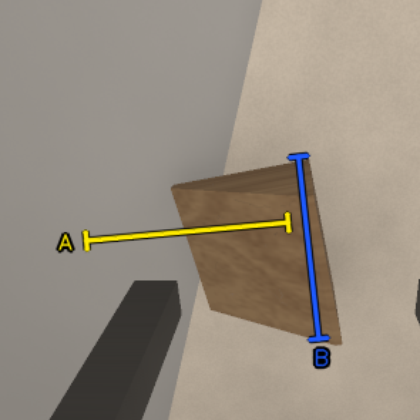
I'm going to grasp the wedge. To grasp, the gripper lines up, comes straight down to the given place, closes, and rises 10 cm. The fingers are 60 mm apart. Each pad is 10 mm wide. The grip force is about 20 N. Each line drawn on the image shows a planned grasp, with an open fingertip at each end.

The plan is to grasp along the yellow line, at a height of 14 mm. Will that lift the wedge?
No.
